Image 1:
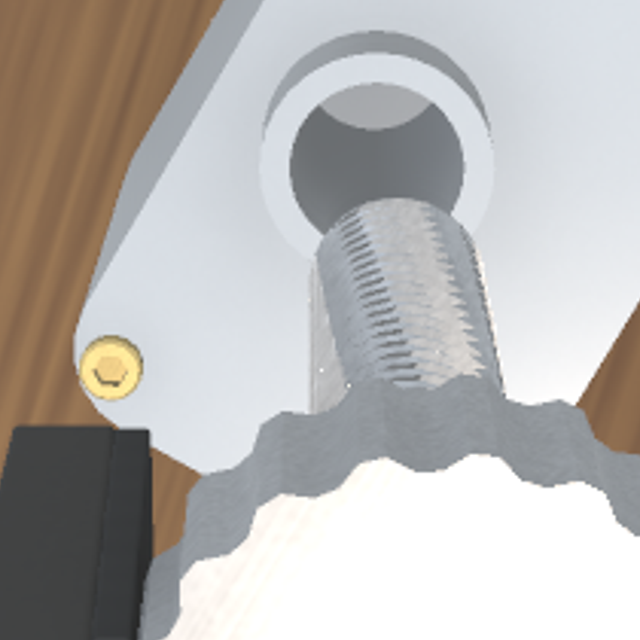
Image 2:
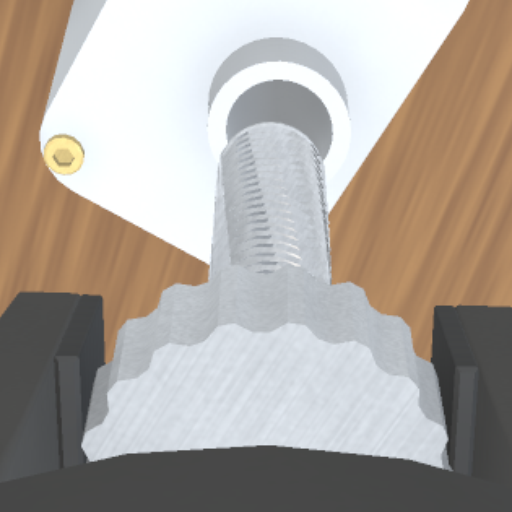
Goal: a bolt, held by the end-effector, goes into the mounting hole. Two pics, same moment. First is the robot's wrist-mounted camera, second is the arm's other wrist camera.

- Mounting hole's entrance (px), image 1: (376, 168)
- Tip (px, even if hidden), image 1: (396, 277)
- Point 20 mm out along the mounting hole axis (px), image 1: (378, 222)
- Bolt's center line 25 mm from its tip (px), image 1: (405, 378)
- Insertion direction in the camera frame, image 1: [0.02, -0.14, 0.99]
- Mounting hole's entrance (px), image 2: (279, 132)
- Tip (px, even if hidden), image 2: (271, 171)
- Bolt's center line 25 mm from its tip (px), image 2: (271, 241)
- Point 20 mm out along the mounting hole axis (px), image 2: (282, 184)
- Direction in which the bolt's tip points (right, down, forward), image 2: [-0.09, -0.59, 0.80]
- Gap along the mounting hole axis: 24 mm
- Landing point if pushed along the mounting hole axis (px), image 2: (269, 108)
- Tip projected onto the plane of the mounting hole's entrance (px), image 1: (393, 206)
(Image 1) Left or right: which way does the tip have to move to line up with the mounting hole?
Left
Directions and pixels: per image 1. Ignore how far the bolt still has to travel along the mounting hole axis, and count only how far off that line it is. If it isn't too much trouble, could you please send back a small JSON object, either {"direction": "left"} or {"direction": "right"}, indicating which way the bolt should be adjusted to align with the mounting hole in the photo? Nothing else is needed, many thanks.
{"direction": "left"}
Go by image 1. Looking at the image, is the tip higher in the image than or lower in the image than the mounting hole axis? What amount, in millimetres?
4 mm lower
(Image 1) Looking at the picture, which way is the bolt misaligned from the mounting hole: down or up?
Down
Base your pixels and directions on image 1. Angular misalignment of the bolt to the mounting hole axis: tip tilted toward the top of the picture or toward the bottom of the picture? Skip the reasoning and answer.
Up
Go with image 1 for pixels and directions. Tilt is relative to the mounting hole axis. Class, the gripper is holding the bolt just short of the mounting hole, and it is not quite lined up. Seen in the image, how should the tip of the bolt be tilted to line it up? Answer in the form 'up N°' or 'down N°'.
down 2°
